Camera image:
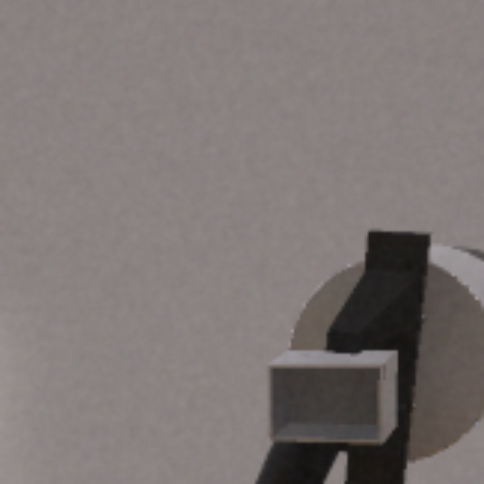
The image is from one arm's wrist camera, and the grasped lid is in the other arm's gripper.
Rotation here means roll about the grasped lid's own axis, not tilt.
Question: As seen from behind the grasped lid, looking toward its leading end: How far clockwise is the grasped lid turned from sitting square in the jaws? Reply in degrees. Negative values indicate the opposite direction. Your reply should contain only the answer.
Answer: 5
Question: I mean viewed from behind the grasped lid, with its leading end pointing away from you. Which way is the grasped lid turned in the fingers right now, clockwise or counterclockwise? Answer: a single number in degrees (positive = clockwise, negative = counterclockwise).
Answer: 5
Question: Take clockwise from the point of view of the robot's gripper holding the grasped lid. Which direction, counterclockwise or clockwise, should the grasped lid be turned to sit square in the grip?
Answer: counterclockwise
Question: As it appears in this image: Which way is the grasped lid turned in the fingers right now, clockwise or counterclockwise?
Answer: counterclockwise
